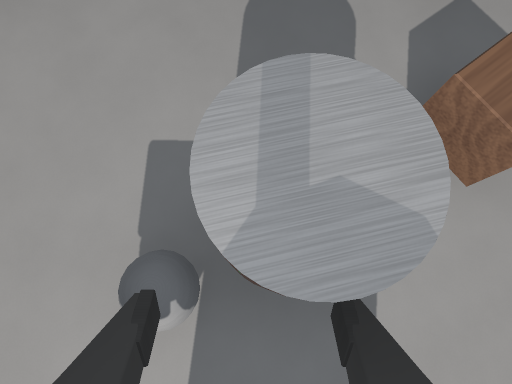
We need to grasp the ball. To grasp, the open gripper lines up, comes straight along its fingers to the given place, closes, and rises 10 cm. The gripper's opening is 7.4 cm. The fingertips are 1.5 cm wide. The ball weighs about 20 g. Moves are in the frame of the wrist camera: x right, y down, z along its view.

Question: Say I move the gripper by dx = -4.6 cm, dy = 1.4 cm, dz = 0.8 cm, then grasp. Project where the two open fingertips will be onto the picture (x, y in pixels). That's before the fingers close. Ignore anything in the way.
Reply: (59, 327) and (226, 328)

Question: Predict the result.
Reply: The fingers miss it, and close on air.

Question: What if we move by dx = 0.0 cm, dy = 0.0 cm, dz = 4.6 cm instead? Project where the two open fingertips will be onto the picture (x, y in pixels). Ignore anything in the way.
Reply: (181, 275) and (314, 276)

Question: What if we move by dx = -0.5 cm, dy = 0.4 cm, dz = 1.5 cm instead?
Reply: (156, 300) and (314, 301)

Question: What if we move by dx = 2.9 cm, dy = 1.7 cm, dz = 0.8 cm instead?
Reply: (229, 334) and (393, 335)

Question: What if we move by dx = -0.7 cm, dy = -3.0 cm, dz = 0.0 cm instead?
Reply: (141, 230) and (316, 232)

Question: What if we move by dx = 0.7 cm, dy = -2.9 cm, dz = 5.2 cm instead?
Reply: (195, 222) and (324, 223)

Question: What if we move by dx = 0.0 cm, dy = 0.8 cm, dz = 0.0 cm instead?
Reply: (158, 320) and (333, 321)
